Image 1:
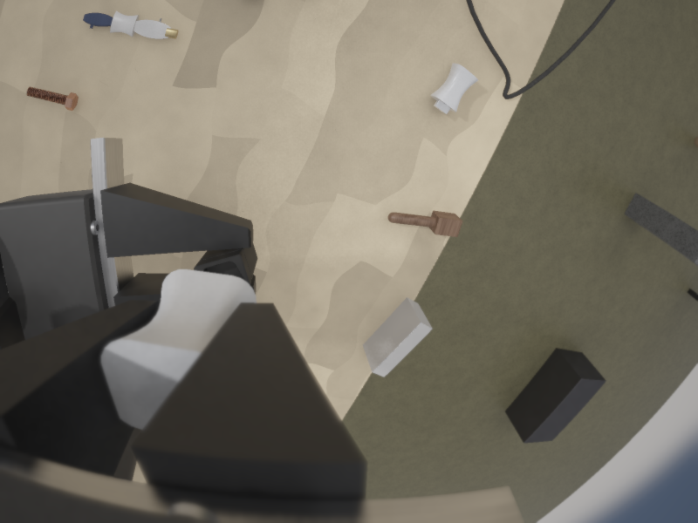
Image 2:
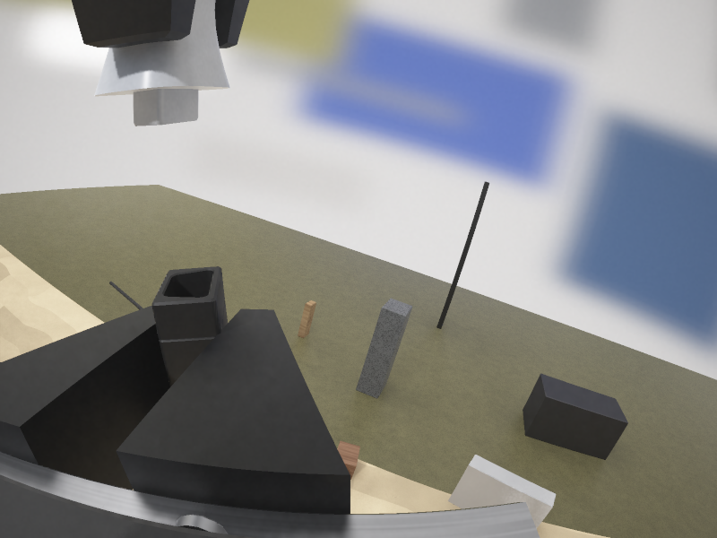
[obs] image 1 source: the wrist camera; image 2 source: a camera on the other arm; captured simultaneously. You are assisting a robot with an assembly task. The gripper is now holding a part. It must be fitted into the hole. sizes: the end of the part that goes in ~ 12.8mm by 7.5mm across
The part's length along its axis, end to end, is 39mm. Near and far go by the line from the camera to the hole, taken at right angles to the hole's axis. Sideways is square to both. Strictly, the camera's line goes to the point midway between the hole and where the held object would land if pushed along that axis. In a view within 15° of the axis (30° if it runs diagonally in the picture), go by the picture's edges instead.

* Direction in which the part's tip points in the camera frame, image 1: [-0.10, -0.32, 0.94]

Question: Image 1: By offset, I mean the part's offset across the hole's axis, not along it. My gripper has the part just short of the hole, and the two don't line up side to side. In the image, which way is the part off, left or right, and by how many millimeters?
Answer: Right, 1 mm

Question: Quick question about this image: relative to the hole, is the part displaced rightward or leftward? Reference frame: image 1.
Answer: It's displaced rightward.

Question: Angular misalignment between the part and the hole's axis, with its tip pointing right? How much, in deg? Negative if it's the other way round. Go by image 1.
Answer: 1.1
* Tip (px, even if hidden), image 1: [212, 300]

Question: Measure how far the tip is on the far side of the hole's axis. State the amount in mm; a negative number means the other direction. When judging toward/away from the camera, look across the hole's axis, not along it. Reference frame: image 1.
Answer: -4

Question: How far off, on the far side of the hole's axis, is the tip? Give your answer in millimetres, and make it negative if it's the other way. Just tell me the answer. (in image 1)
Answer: -4
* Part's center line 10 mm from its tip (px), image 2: [164, 67]

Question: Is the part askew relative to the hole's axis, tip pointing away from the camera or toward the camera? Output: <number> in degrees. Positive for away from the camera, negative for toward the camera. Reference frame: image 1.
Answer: -3.0

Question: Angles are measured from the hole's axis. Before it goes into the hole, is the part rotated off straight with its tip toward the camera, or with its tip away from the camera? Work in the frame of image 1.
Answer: It's rotated with its tip toward the camera.
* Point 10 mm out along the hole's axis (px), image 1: [216, 287]
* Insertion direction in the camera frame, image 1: [-0.14, -0.28, 0.95]
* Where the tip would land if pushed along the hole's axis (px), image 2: [178, 277]
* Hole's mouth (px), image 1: [221, 277]
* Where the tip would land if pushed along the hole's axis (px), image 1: [228, 266]
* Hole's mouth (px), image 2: [189, 282]

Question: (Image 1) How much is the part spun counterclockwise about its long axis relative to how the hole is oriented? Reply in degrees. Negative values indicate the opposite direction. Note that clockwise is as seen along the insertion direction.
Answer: -22.4

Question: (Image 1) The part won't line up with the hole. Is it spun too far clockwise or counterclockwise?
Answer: It's spun 22.4° too far clockwise.
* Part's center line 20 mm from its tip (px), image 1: [192, 338]
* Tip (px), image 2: [164, 123]
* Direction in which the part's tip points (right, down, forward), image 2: [-0.05, 0.92, 0.39]
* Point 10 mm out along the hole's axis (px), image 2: [182, 229]

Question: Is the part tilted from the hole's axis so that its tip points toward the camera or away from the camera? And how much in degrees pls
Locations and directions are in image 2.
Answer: 3.1° away

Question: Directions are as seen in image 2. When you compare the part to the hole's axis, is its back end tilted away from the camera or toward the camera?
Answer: Toward

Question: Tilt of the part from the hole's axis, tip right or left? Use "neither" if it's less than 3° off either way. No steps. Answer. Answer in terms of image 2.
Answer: neither

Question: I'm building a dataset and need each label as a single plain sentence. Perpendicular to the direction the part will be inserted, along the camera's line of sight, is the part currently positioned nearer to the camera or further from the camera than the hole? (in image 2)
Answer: It is positioned further from the camera.

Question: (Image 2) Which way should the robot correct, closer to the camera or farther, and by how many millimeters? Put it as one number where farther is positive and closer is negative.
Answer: -4 mm
